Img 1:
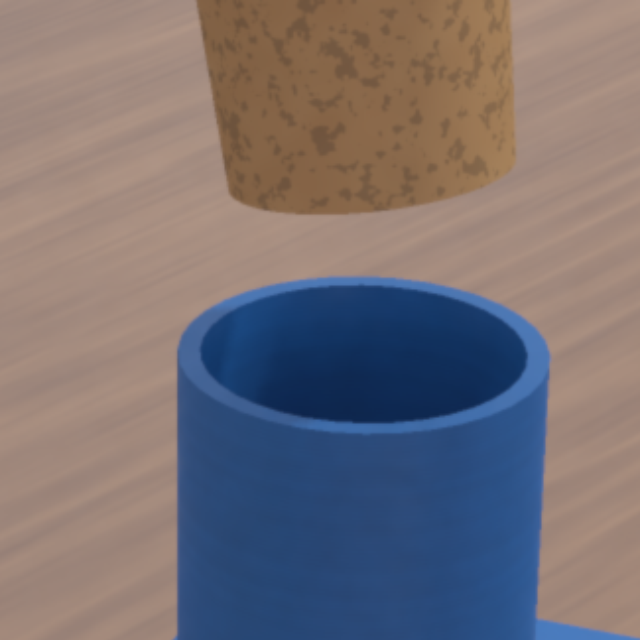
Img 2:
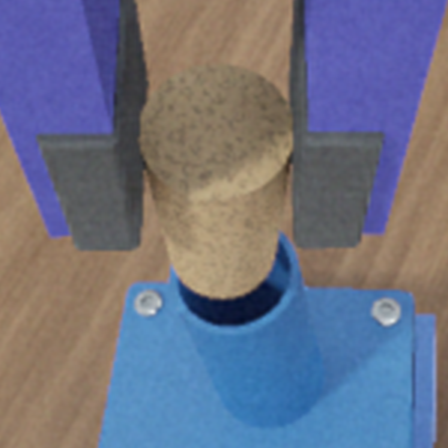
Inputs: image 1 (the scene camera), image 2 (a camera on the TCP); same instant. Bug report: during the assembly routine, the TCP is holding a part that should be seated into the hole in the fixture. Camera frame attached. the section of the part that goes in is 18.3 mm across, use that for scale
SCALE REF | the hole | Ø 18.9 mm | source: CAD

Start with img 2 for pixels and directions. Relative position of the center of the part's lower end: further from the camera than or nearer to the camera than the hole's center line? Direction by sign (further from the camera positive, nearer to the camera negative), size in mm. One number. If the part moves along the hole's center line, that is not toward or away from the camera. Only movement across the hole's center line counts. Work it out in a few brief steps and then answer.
Img 2: lower end at (222, 248), hole at (233, 273)
Img 1: lower end at (371, 172), hole at (363, 351)
Let g be the gap along the axis, d the offset away from img 2's camera, and s the offset to the right in img 2
s ≈ -0.3 mm
In img 2 it looks 4.3 mm out along the axis: 0.48 g + 0.88 d = 4.3
In img 1 it looks 10.1 mm out along the axis: 0.91 g - 0.42 d - 0.04 s = 10.1
Solving: g = 10.7 mm, d = -0.9 mm
Answer: -0.9
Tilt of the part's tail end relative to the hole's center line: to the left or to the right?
Right
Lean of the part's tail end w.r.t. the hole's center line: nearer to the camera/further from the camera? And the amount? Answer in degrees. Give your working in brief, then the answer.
Lower end at (222, 248)
30 mm back along its center line: (217, 157)
If it were straight, that would be at (184, 140)
The difference has a component of 24.7 px nearer to the camera
At about 6.24 px/mm, that's 24.7 / 6.24 = 4.0 mm
Its tail end leans asin(4.0 / 30) = 8° that way, so its lower end points further from the camera
Answer: Nearer, 8°
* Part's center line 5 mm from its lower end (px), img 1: (362, 87)
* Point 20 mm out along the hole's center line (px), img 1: (372, 22)
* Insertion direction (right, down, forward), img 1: [0.00, 0.89, 0.47]
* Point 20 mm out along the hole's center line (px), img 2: (212, 212)
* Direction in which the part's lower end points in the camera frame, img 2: [-0.02, 0.48, 0.88]
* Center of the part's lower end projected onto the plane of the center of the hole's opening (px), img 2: (233, 279)
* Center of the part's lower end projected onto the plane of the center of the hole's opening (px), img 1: (366, 344)
